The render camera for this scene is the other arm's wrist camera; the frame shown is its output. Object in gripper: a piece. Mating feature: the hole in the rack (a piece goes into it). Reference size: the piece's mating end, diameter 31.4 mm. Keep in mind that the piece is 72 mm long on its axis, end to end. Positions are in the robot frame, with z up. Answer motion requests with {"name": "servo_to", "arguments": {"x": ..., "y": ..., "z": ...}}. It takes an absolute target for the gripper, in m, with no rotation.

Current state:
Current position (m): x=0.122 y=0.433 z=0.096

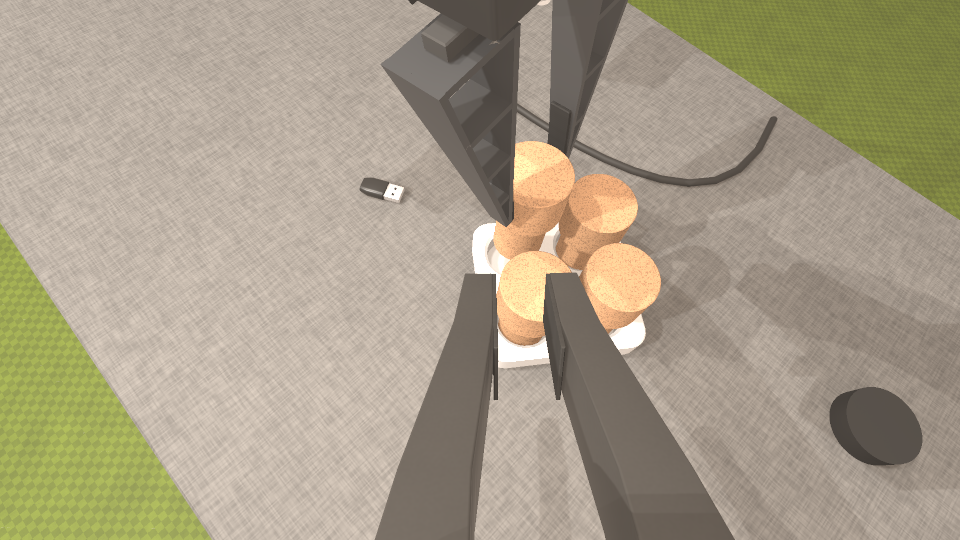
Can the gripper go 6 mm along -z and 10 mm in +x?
{"name": "servo_to", "arguments": {"x": 0.132, "y": 0.433, "z": 0.090}}

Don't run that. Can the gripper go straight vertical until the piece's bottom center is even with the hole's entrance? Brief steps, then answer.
Now at x=0.122 y=0.433 z=0.096
Move by x=0.000 y=0.000 z=-0.020
x: 0.122 + 0.000 = 0.122
y: 0.433 + 0.000 = 0.433
z: 0.096 - 0.020 = 0.076
Final answer: {"name": "servo_to", "arguments": {"x": 0.122, "y": 0.433, "z": 0.076}}
